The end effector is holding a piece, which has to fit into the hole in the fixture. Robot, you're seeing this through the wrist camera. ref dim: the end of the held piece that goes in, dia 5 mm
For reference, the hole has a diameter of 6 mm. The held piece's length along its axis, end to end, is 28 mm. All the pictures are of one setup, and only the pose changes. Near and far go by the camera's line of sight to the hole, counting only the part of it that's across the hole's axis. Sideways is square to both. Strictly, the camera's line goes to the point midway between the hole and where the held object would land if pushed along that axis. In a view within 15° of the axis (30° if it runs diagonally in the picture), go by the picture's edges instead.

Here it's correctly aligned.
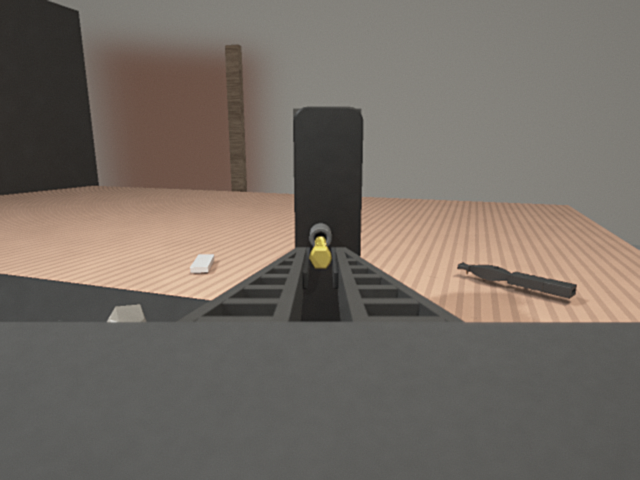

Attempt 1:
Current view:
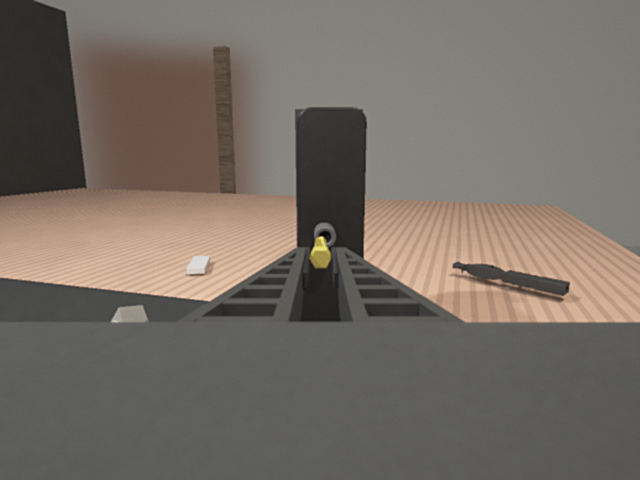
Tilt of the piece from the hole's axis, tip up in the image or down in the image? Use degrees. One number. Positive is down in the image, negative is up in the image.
0

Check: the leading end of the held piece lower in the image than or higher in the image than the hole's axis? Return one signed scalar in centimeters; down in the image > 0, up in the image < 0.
0.0

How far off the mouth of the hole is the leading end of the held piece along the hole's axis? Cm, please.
Can't tell exactly from nearly end-on: probably 0.4 to 2.4 cm. A side view would settle it.

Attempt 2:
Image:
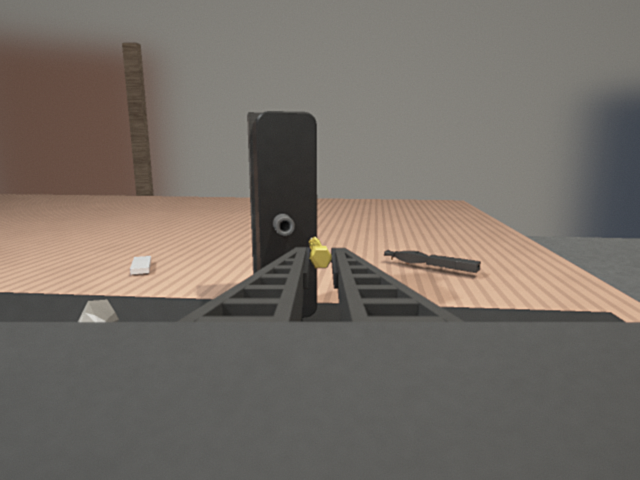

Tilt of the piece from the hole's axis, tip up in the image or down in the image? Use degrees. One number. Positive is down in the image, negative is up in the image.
0

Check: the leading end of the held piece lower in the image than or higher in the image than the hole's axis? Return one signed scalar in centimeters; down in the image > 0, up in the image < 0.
0.1

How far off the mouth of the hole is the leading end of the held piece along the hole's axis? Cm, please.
Can't tell exactly from nearly end-on: probably 3.2 to 5.5 cm. A side view would settle it.

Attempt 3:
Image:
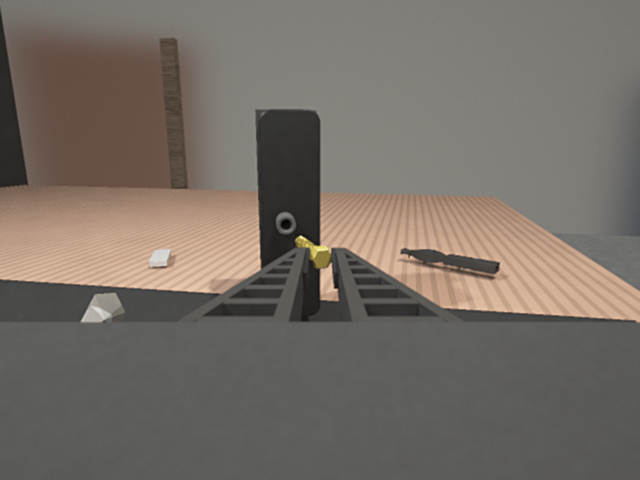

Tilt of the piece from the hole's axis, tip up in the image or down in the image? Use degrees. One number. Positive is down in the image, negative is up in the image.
-1

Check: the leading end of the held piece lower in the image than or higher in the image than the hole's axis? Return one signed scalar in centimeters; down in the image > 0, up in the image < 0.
0.0

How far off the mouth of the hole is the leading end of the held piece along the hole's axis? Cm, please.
Can't tell exactly from nearly end-on: probably 3.1 to 5.4 cm. A side view would settle it.

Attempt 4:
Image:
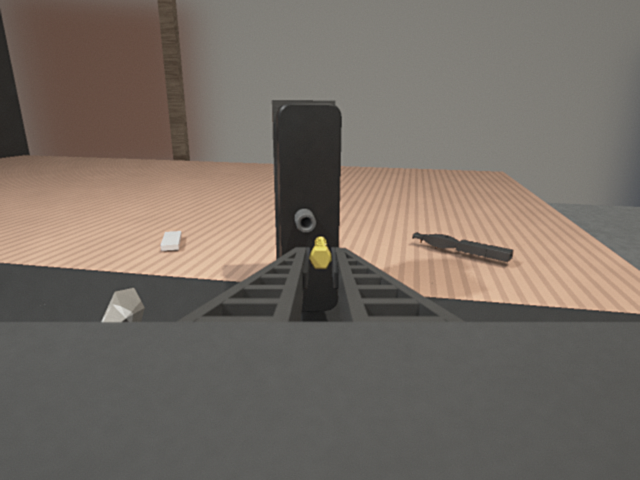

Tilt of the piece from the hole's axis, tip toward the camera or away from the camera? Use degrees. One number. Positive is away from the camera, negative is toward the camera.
7

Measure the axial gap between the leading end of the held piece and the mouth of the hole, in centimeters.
3.2

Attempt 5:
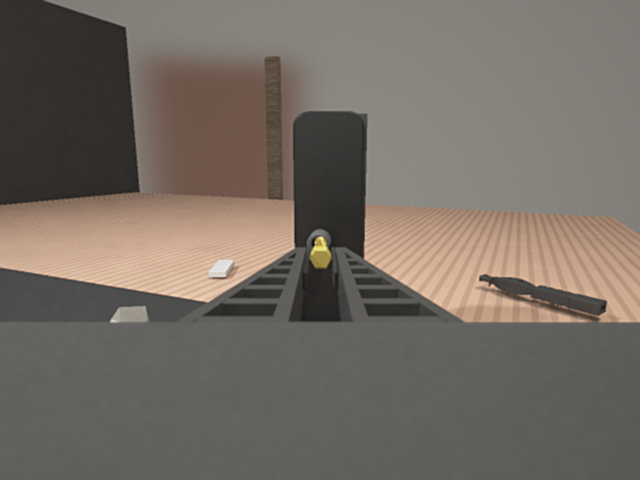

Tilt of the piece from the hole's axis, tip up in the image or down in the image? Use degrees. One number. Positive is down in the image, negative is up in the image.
-1

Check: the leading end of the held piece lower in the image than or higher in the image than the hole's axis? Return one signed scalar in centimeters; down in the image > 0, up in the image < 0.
-0.2

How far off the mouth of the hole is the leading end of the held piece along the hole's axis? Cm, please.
Can't tell exactly from nearly end-on: probably 0 to 1.8 cm. A side view would settle it.

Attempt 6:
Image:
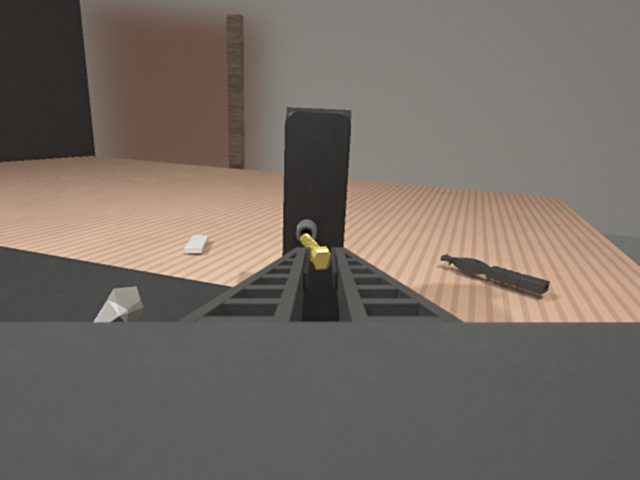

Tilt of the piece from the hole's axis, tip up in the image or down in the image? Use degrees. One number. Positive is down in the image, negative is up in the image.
-1

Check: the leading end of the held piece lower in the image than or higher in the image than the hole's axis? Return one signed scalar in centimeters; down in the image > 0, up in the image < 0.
-0.4

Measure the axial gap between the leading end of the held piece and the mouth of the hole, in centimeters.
2.2

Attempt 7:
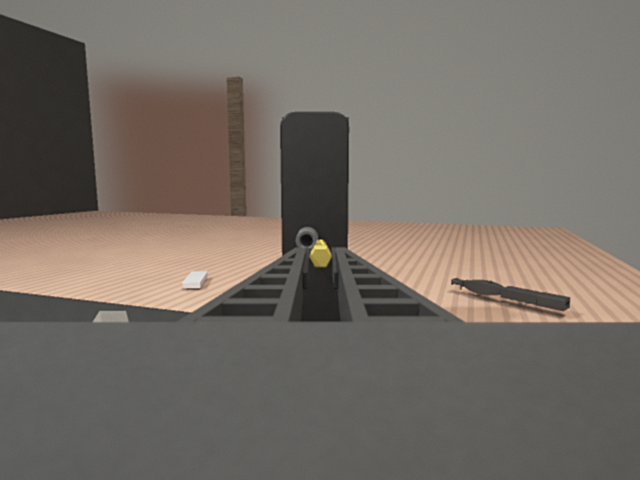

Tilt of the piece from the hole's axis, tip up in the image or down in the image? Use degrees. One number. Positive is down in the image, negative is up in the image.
0

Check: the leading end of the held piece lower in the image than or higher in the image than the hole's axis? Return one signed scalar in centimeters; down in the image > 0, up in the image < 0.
0.1

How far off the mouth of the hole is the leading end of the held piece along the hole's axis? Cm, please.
Can't tell exactly from nearly end-on: probably 0.1 to 2.1 cm. A side view would settle it.
